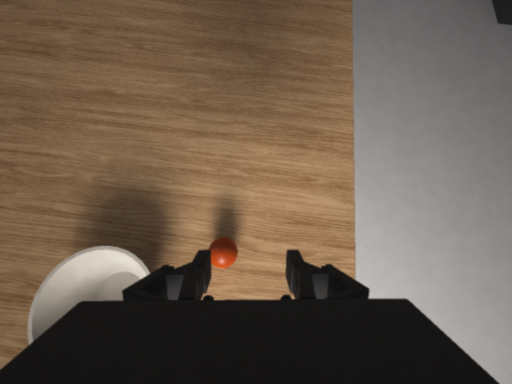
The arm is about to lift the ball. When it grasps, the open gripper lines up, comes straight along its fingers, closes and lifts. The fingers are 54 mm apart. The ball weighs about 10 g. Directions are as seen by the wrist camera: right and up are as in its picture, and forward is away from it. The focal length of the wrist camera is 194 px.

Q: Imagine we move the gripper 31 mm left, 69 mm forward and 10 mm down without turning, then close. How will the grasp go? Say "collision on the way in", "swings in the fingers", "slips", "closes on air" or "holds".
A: holds

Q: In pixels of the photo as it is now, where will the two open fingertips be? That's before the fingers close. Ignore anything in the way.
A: (197, 249) and (247, 249)

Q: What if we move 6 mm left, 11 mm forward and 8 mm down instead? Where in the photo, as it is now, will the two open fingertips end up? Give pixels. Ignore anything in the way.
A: (207, 269) and (276, 269)

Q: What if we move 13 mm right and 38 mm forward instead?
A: (234, 248) and (293, 248)

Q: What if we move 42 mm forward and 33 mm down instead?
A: (221, 282) and (279, 282)

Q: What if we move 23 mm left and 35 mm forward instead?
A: (194, 249) and (254, 249)
